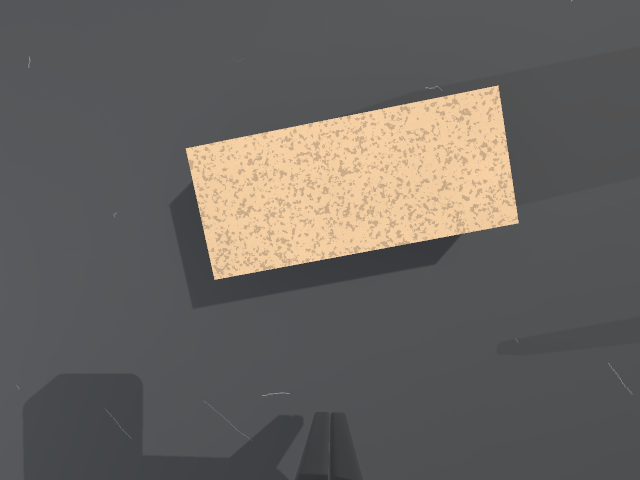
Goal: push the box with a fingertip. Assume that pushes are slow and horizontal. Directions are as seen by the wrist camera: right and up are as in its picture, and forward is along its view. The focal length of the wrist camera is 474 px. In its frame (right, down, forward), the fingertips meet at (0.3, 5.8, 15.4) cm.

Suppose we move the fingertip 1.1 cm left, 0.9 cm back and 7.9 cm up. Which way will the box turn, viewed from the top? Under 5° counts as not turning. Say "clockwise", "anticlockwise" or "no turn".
clockwise
